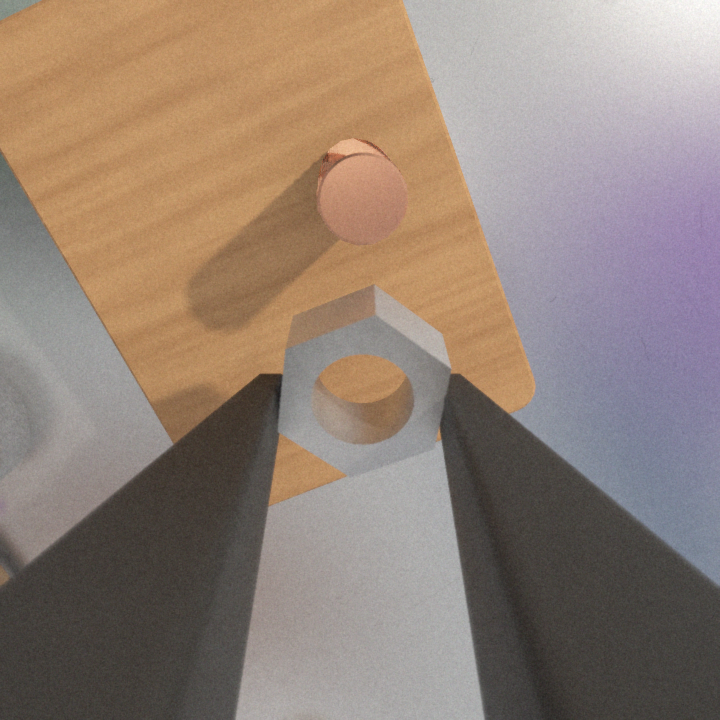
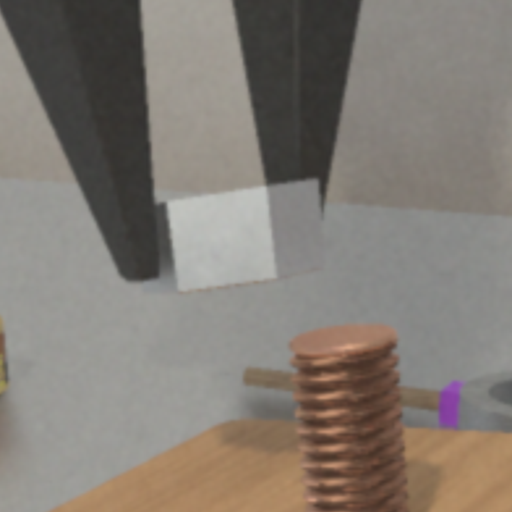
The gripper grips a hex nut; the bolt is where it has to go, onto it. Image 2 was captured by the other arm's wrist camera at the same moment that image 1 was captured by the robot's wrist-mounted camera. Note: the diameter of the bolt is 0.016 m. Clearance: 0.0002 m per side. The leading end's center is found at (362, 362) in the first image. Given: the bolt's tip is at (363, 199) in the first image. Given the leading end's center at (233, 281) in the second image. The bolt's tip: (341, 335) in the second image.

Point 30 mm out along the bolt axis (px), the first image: (374, 234)
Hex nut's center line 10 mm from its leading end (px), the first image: (362, 390)
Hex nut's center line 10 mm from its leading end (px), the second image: (225, 216)
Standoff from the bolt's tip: 6.1 mm
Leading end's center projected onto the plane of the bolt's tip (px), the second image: (237, 319)
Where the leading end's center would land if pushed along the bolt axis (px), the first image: (360, 350)
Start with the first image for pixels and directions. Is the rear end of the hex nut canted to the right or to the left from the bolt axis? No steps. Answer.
Left
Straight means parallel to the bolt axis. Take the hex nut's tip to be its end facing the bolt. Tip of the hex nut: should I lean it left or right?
Left.
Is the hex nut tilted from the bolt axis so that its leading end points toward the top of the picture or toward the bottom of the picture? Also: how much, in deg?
5° up
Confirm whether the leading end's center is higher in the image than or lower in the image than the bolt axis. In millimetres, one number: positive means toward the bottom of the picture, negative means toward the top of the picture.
27.2
